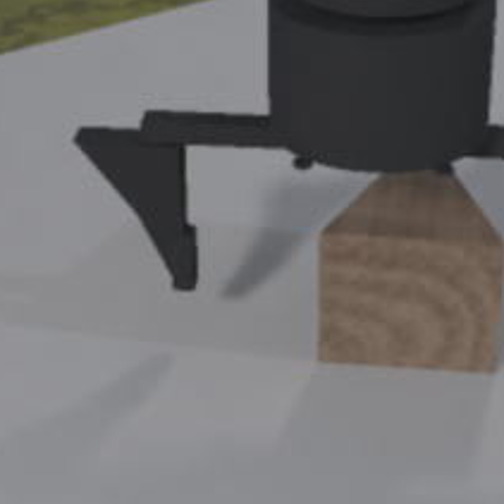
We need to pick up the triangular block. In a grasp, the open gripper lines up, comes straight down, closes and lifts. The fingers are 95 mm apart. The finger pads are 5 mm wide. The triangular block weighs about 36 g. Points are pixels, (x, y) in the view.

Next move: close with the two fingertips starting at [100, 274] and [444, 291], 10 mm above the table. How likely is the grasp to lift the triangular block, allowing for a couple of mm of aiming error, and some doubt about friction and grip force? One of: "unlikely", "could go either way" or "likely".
unlikely
